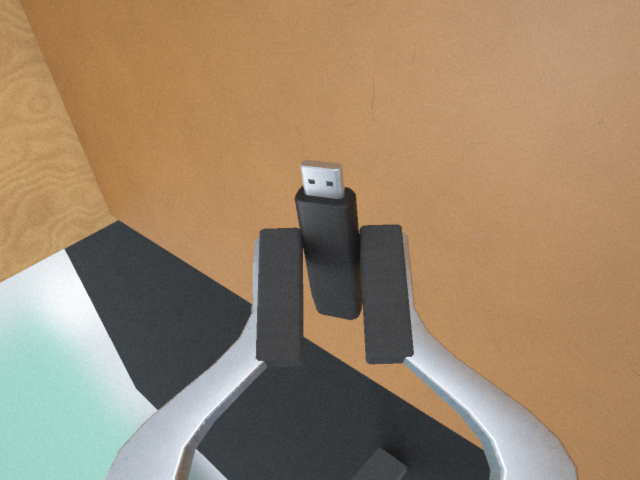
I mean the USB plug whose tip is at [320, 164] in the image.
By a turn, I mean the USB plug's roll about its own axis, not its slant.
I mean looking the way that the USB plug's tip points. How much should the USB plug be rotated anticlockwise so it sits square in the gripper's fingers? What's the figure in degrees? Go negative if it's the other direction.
-19.7
